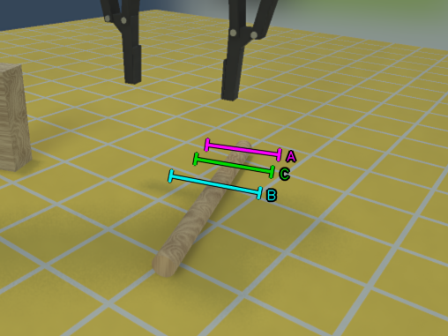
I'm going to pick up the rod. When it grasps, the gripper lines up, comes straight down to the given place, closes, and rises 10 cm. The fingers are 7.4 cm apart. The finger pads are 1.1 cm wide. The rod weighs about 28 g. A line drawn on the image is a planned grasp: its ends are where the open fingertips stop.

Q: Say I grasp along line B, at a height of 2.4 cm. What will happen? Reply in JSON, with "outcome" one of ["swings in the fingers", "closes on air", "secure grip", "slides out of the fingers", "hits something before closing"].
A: {"outcome": "closes on air"}
